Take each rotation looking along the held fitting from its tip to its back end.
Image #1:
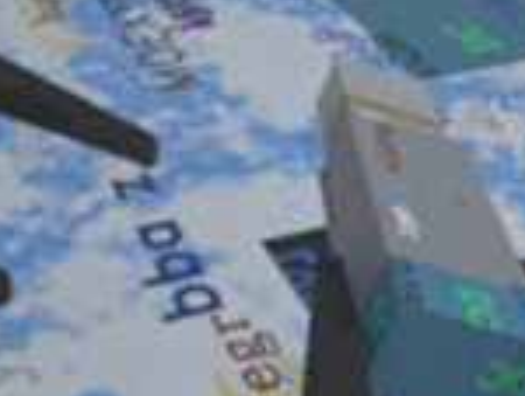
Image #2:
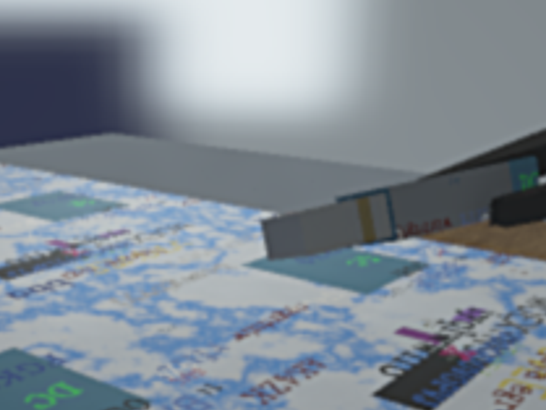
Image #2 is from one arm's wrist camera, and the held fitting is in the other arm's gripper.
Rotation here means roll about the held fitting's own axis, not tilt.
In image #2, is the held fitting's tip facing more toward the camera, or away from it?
Toward
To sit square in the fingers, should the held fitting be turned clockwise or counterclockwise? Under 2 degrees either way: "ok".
Clockwise
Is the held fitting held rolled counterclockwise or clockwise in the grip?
Counterclockwise
